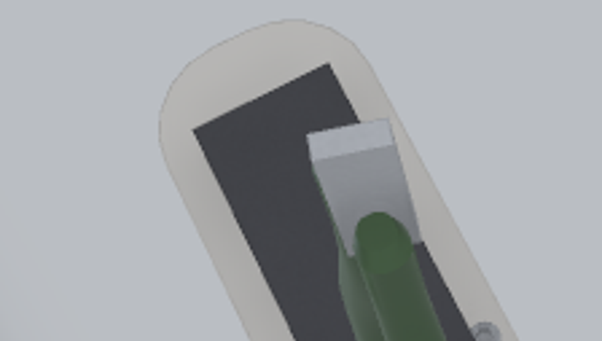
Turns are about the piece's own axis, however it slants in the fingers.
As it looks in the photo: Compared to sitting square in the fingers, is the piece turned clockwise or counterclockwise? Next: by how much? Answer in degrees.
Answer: 16° clockwise
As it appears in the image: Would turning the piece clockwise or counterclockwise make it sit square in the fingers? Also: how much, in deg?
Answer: 16° counterclockwise
